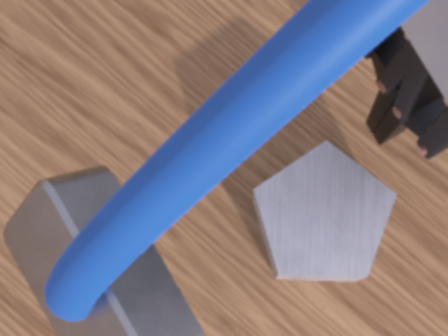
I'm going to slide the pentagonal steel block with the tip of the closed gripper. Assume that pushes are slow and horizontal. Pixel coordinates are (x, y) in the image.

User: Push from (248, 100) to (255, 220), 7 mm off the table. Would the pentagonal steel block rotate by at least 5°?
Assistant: Yes
